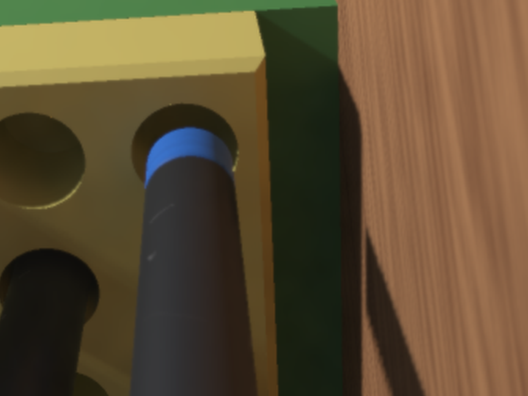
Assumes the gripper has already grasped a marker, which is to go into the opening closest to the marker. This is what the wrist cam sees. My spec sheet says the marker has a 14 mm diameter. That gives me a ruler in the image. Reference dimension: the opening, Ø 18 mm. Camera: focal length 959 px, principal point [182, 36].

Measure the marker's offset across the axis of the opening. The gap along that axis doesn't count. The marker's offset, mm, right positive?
0.8 mm
